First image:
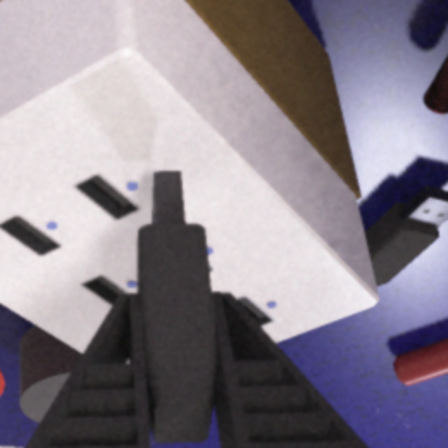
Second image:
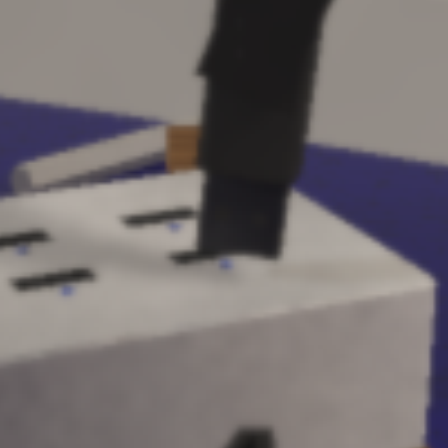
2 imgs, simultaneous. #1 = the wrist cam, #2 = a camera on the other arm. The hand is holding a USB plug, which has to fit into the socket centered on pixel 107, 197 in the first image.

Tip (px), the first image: (166, 195)
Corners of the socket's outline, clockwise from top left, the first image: (74, 185), (97, 174), (138, 208), (117, 219)
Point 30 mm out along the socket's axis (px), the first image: (117, 349)
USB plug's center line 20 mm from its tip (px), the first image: (172, 291)
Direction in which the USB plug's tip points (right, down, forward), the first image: [-0.02, -0.80, 0.60]
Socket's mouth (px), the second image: (209, 253)
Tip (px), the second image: (238, 250)
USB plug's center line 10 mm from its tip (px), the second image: (247, 183)
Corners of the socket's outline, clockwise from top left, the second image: (165, 254), (239, 242), (253, 253), (179, 265)
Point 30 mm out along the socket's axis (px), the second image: (214, 56)
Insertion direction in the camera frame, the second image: [-0.05, 0.89, 0.45]
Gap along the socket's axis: 4.6 mm
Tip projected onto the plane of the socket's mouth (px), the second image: (238, 280)
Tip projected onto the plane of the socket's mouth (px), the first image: (163, 174)
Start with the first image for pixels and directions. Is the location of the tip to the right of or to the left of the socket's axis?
Right
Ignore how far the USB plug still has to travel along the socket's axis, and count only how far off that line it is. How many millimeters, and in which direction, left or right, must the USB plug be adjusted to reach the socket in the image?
9.8 mm, left
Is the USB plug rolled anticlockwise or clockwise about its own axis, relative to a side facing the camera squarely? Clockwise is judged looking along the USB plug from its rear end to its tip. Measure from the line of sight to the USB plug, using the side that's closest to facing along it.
Clockwise
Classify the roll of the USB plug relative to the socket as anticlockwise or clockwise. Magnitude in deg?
Clockwise, 36°
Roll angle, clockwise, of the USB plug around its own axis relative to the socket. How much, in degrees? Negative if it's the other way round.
36
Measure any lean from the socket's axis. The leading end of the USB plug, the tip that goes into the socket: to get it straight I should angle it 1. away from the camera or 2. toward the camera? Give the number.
2
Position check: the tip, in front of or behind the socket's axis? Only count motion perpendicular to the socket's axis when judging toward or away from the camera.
In front
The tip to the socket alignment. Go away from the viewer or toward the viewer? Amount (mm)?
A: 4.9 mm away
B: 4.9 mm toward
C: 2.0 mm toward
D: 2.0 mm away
A
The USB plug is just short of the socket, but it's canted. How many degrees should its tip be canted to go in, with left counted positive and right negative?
+2°
